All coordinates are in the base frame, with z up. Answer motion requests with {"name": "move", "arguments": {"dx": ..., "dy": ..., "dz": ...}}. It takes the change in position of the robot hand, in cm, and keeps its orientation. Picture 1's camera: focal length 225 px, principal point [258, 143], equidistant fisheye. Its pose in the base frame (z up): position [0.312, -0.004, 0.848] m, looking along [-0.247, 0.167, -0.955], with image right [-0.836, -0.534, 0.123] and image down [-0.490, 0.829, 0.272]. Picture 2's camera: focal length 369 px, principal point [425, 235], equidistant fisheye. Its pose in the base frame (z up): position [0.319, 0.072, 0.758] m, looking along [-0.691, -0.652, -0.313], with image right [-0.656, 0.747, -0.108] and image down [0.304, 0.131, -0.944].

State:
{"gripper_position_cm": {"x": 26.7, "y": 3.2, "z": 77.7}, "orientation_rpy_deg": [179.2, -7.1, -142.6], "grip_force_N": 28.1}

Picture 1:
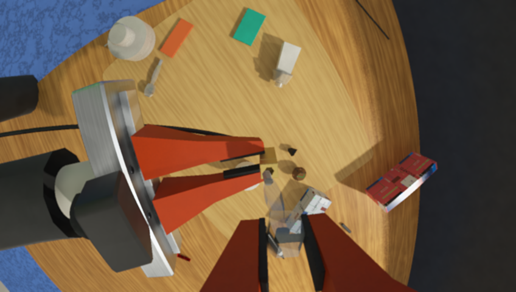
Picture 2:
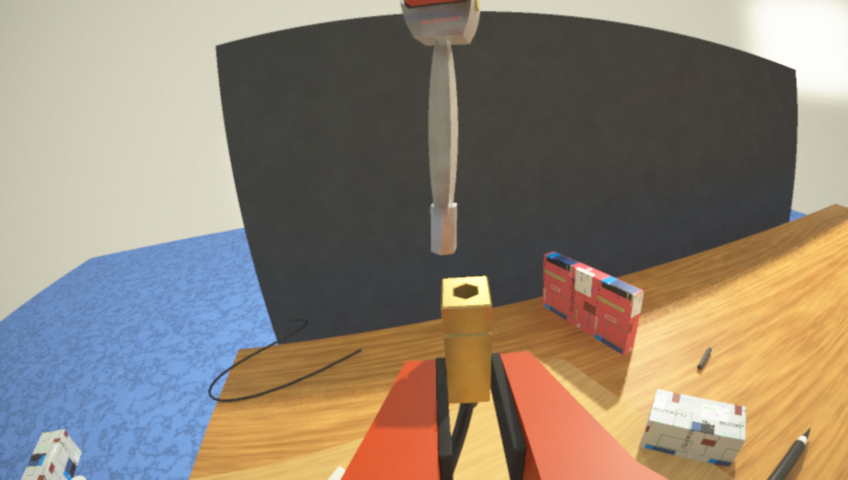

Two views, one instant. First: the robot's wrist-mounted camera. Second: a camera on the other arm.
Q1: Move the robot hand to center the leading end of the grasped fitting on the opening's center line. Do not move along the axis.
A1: {"name": "move", "arguments": {"dx": -0.4, "dy": 0.2, "dz": 0.0}}
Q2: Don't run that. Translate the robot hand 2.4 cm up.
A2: {"name": "move", "arguments": {"dx": 0.0, "dy": 0.0, "dz": 2.4}}
